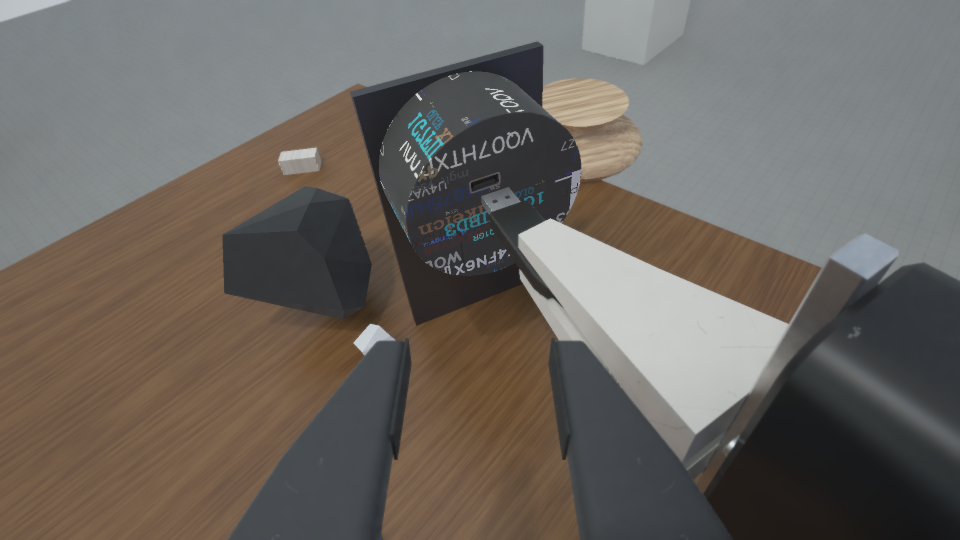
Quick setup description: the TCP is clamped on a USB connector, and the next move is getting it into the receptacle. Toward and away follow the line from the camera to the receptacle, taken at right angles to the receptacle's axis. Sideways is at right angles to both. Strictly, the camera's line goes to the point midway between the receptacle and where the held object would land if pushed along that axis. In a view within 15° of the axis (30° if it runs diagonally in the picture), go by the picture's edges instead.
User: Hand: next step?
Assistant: It's lined up and straight, so guide it straight in.
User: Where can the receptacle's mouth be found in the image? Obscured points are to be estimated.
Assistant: [484, 182]
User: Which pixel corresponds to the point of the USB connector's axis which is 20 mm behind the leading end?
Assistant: [518, 225]
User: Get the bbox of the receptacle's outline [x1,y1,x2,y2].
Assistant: [470, 173, 498, 192]
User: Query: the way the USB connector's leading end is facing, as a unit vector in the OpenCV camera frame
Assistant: [-0.40, -0.65, 0.65]
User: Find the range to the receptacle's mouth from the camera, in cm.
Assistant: 20.4 cm
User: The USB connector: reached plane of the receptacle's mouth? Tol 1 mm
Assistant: no
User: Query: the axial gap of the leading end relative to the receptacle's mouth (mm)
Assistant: 10 mm
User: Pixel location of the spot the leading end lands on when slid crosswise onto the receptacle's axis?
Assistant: [495, 195]
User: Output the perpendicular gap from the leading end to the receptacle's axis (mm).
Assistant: 0 mm
